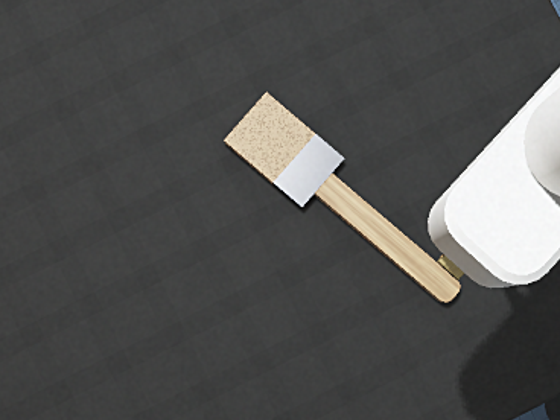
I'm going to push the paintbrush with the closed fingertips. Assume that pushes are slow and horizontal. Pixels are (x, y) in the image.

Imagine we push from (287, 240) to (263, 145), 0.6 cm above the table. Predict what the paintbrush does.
It slides, and turns clockwise by about 10° (seen from above).
